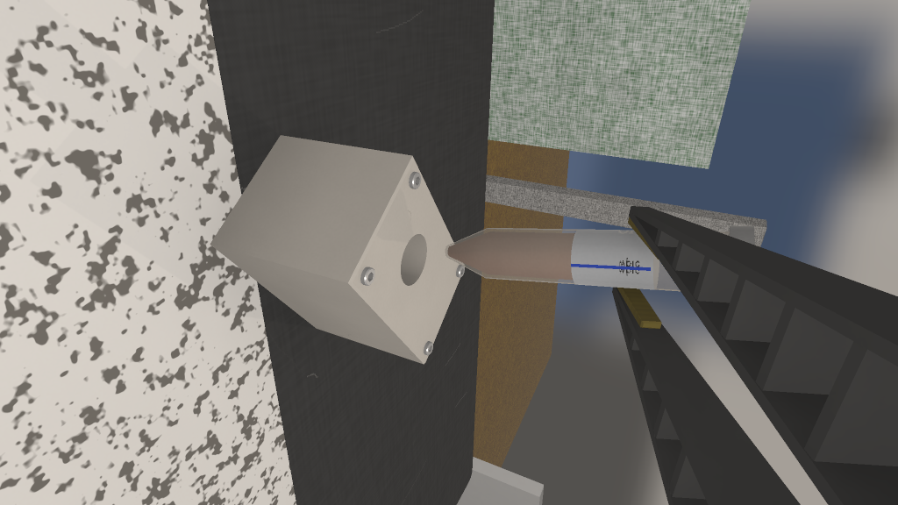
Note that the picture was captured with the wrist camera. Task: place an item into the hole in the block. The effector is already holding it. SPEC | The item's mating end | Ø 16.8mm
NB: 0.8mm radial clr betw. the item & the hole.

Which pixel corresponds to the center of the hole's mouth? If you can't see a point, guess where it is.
(414, 259)
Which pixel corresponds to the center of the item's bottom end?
(447, 251)
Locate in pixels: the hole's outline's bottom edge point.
(408, 285)
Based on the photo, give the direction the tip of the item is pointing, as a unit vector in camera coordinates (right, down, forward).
[-0.89, -0.04, 0.46]
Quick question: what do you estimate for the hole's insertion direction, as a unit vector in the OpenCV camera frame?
[-0.90, -0.21, 0.39]
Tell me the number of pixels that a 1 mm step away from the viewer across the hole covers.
1.3
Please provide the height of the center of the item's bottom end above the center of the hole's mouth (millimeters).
10.4 mm
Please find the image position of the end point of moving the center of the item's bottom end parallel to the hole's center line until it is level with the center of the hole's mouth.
(421, 245)
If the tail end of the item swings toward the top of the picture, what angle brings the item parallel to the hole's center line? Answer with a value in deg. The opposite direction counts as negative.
-9
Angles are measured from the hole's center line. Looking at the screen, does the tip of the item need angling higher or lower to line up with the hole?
Higher
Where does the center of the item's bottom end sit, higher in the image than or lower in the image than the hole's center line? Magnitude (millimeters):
Higher, 5.6 mm
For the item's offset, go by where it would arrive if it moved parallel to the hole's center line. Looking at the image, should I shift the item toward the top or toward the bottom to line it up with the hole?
Shift it toward the bottom of the image.
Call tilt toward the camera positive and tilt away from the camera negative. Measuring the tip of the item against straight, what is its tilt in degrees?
-5°
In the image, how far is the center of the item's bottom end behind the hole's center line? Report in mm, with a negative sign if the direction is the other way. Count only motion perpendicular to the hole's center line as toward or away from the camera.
2.8
